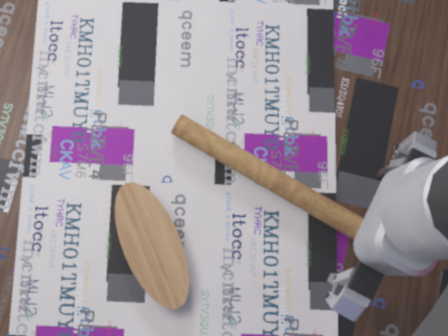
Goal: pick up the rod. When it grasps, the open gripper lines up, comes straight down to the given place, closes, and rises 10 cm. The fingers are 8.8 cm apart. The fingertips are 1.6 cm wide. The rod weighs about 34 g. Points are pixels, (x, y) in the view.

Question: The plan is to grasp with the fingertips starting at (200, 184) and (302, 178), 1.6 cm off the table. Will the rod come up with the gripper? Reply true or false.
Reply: false
